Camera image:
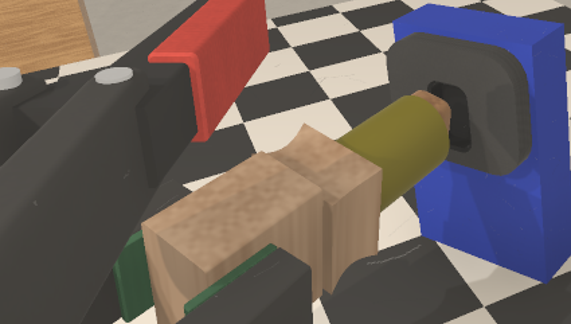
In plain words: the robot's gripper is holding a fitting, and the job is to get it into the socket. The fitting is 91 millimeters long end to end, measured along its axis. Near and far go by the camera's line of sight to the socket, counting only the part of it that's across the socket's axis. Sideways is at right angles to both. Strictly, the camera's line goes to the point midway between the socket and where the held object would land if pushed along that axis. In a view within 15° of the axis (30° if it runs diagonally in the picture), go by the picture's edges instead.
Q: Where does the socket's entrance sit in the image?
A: (449,117)

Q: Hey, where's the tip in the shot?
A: (432,122)

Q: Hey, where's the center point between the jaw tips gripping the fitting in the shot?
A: (239,254)

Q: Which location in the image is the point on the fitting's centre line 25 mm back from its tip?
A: (378,161)

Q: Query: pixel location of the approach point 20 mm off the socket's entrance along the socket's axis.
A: (409,145)

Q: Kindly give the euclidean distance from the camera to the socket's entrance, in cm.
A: 23.6 cm

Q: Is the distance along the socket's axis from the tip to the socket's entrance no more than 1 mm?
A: No

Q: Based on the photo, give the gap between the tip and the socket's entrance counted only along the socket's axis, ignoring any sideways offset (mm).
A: 8.8

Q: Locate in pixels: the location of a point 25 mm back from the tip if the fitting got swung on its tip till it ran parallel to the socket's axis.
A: (378,160)

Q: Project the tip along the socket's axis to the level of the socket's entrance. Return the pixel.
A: (448,110)

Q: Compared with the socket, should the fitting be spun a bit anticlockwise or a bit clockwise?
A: anticlockwise

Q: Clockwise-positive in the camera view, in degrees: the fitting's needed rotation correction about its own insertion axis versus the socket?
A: -14°

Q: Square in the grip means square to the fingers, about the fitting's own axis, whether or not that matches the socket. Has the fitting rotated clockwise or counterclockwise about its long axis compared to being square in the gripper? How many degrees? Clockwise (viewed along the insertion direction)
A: 3° clockwise

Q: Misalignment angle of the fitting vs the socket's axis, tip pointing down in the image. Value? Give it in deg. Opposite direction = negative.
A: -1

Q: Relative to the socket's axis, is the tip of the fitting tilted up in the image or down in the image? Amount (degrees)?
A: 1° up

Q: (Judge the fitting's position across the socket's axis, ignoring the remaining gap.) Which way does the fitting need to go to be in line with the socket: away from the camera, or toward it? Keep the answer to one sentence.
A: It needs to go away from the camera.
